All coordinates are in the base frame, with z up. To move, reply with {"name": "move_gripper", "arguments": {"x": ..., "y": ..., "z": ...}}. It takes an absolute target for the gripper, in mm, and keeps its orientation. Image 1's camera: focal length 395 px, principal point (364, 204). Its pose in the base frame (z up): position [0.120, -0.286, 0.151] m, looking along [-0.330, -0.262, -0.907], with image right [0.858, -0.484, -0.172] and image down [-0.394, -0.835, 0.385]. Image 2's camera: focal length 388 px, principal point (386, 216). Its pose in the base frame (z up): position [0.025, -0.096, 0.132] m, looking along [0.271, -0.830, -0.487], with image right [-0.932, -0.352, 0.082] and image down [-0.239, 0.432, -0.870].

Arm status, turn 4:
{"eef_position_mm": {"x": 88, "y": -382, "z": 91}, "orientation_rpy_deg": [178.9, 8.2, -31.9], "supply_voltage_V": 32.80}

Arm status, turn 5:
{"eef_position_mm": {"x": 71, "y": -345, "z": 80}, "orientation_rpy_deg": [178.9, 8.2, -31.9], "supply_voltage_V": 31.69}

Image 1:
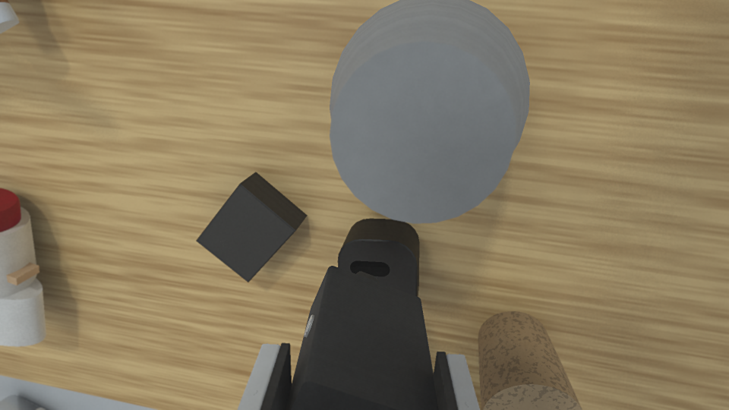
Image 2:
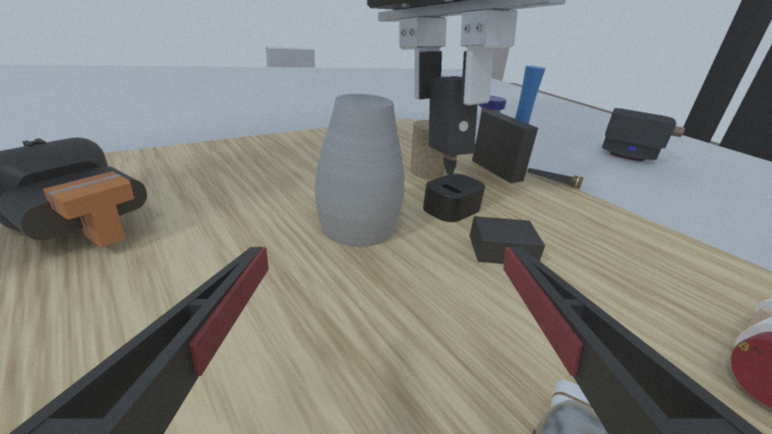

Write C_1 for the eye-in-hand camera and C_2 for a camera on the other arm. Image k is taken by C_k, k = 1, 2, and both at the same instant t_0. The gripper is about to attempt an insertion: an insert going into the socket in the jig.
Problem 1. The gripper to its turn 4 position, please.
{"name": "move_gripper", "arguments": {"x": 88, "y": -382, "z": 91}}
